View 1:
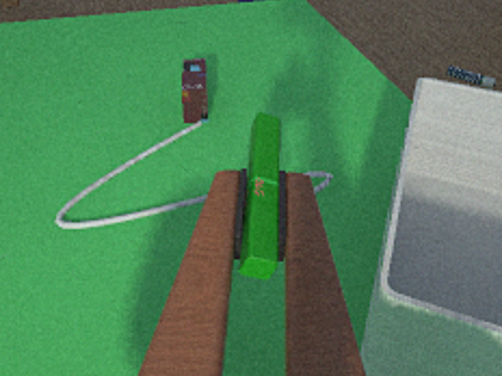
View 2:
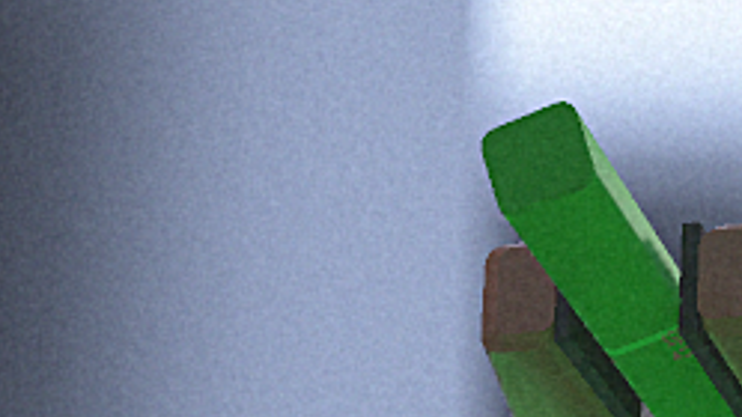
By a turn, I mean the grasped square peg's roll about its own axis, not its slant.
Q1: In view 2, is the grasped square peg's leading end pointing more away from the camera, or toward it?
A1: Toward

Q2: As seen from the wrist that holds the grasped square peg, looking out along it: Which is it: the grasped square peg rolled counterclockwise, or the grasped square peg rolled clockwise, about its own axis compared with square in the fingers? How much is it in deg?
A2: Clockwise, 19°

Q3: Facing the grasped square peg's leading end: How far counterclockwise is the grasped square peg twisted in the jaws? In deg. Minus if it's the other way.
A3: 19

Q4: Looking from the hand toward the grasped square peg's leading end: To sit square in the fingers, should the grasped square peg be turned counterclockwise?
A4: Yes
